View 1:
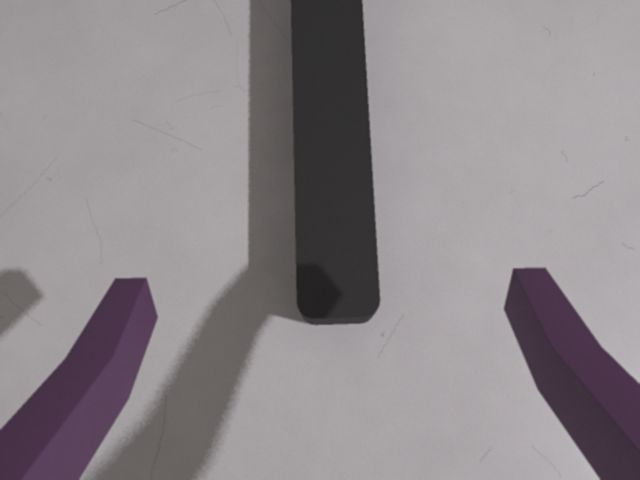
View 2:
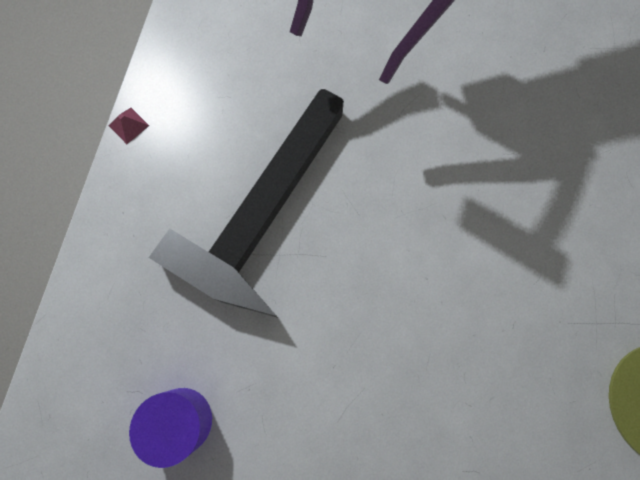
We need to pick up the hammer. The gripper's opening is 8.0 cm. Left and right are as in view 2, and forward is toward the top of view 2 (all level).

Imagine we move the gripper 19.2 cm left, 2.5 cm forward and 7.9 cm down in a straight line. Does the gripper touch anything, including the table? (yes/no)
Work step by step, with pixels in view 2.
Path of the gripper's tip: (338, 57) to (149, 86)
Height above the table: 7.8 cm to -0.1 cm
After 19.6 cm, a finger hits the table at (195, 102).
Answer: yes
